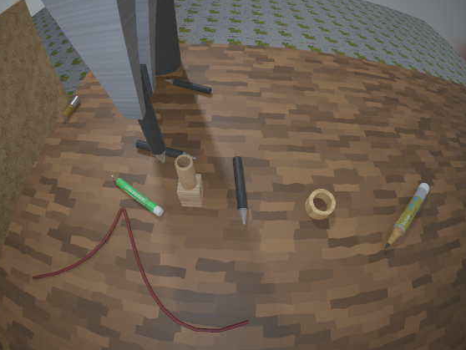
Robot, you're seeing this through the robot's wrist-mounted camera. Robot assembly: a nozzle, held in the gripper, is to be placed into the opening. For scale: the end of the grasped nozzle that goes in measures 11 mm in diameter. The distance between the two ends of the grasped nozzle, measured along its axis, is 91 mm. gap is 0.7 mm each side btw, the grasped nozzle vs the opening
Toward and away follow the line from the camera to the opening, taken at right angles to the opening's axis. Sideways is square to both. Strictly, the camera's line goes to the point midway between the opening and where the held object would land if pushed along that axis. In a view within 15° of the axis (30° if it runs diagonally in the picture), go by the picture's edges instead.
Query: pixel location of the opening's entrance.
(183, 162)
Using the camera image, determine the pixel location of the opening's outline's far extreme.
(181, 156)
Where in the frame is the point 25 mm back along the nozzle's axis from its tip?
(156, 144)
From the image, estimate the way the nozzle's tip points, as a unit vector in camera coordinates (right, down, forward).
[0.01, 0.61, 0.79]
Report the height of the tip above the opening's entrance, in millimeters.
22
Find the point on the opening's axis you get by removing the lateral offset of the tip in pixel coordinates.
(180, 148)
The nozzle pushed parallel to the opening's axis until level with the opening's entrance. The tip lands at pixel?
(168, 174)
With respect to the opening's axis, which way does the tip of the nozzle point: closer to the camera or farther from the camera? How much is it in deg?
1 degree farther
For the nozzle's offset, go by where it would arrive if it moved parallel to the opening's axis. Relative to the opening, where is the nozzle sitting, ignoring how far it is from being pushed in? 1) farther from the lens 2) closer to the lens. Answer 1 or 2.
2
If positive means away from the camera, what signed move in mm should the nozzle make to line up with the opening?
+8 mm
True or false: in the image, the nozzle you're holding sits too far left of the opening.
True
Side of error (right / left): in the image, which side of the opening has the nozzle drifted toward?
Left
